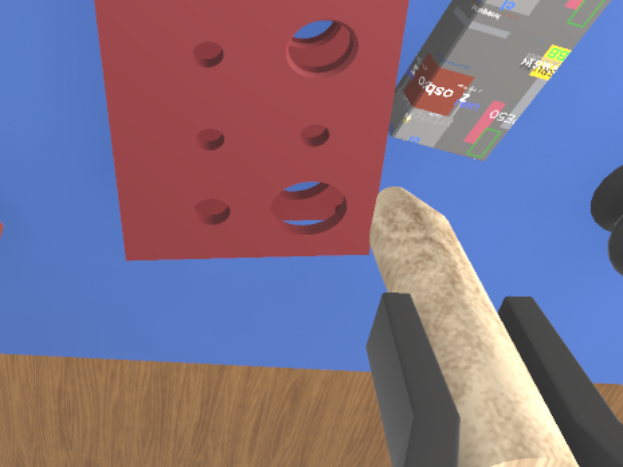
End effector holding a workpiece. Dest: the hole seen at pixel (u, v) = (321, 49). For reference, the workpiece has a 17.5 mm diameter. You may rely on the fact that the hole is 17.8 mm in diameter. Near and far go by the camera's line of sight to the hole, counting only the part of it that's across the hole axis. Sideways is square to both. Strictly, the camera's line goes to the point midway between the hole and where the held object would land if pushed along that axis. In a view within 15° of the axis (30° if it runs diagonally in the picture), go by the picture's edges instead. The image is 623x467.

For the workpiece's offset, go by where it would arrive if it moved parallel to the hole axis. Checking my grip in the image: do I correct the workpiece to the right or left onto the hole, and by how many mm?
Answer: Left, 1.0 mm

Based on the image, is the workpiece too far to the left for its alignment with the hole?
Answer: No

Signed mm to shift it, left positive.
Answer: 1.0 mm

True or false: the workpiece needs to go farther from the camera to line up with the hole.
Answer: False

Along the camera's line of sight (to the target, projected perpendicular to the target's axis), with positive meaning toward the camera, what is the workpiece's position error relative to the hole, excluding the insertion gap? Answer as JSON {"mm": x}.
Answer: {"mm": -19.6}

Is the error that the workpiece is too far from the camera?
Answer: Yes
